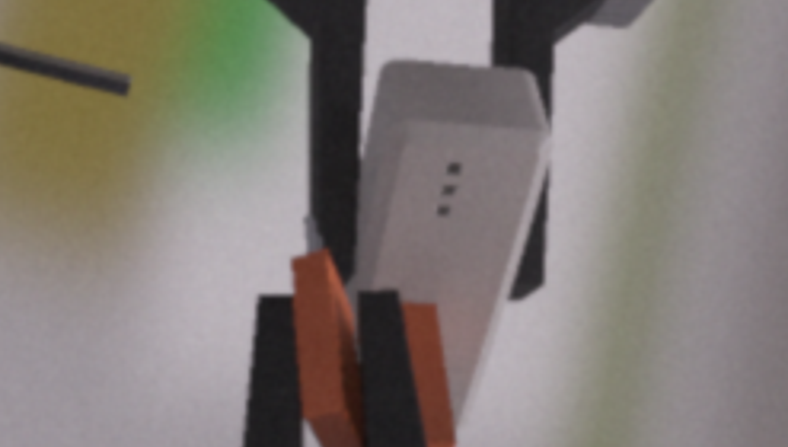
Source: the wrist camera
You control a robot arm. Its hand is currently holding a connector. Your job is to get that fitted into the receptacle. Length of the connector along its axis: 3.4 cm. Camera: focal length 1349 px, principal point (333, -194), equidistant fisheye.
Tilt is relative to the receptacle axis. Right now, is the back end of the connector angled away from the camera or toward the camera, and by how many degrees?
Away from the camera, 3 degrees
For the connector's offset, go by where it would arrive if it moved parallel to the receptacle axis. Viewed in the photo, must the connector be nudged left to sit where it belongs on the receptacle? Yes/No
No
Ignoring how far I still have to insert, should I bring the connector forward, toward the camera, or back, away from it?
I should bring it forward.
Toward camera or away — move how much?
5 mm toward the camera.
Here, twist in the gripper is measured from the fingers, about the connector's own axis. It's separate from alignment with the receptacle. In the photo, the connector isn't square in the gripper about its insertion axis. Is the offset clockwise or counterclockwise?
Counterclockwise
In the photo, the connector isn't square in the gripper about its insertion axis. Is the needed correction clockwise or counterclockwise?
Clockwise
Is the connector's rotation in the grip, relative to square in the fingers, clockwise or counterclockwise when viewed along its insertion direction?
Counterclockwise
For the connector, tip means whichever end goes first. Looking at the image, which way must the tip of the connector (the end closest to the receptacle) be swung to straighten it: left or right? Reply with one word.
right
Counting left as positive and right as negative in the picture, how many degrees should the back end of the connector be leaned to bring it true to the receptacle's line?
2°
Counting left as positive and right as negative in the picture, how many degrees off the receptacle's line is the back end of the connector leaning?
-2°
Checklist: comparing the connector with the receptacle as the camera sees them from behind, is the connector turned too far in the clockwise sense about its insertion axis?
No
